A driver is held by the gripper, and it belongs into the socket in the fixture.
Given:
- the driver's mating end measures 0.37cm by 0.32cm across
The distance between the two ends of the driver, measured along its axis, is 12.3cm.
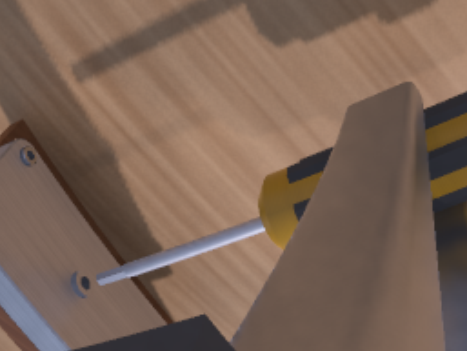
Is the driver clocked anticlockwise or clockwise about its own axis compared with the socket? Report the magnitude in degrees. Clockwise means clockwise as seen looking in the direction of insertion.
Hard to tell from this view: somewhere between 24 degrees clockwise and 26 degrees anticlockwise. I'd look again from closer, or from another side.

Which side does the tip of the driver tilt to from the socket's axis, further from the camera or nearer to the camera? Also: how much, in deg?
0 degrees

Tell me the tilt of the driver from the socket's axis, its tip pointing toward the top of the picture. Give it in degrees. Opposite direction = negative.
0
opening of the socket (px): x=85, y=283
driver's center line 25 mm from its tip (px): x=173, y=255
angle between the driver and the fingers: 90 degrees
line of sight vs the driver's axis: 51 degrees
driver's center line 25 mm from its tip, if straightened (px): x=173, y=255
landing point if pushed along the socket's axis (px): x=84, y=284
